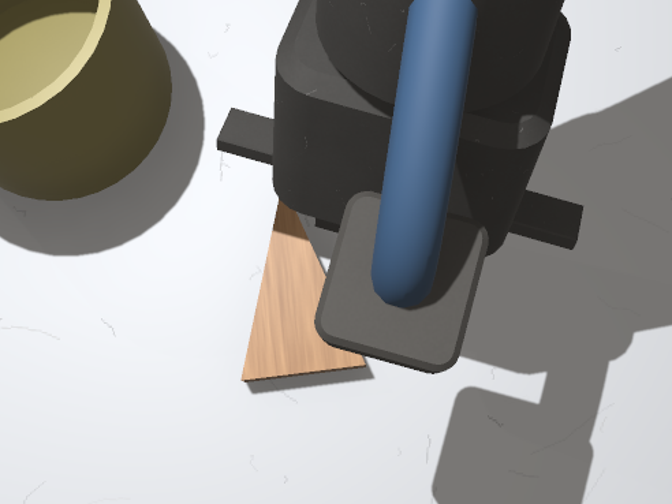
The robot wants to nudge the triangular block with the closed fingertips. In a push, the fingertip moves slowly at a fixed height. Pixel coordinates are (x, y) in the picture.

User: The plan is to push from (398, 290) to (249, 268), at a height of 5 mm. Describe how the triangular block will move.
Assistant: It slides, and turns counterclockwise by about 45° (seen from above).
